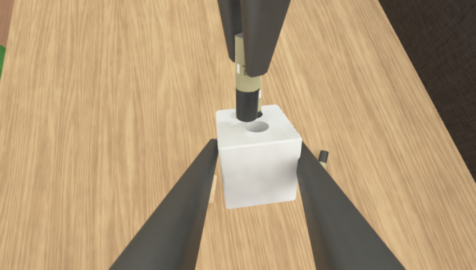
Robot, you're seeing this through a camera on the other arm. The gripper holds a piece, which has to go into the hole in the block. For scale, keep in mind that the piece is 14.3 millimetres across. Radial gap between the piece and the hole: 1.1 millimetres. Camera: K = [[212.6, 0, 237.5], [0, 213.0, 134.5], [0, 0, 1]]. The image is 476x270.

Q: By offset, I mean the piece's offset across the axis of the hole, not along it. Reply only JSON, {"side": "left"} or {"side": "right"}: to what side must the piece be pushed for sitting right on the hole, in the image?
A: {"side": "right"}

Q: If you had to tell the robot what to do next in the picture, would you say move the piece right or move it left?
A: I'd say move it right.

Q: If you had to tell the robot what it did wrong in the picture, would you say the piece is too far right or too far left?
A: I'd say it's too far left.

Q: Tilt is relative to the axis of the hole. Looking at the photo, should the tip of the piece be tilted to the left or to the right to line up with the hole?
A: To the right.

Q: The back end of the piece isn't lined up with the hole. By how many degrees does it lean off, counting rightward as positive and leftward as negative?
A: +4°

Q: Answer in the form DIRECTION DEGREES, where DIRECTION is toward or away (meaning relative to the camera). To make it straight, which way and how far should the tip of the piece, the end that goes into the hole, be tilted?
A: toward 8

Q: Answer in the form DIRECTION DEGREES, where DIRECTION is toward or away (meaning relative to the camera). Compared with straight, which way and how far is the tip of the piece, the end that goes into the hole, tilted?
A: away 8
